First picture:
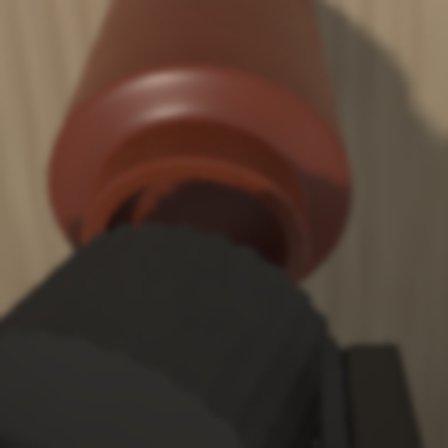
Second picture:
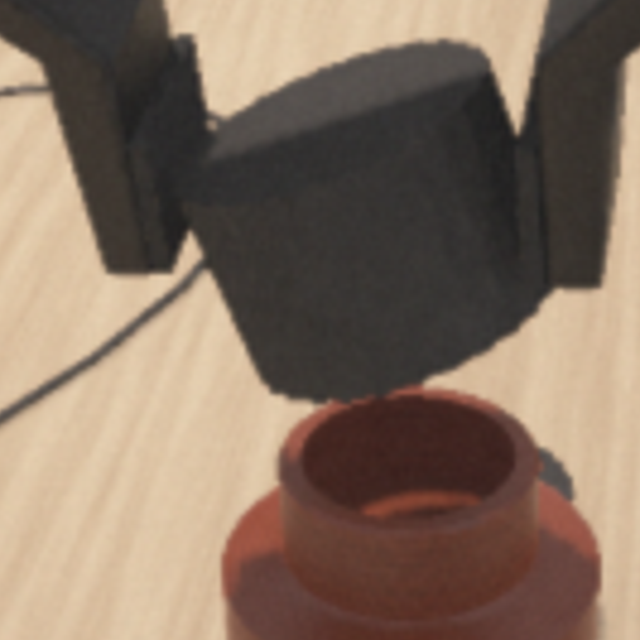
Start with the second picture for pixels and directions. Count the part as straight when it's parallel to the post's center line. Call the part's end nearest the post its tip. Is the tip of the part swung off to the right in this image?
Yes.
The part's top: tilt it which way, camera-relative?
Toward the camera.
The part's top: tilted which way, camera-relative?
Away from the camera.
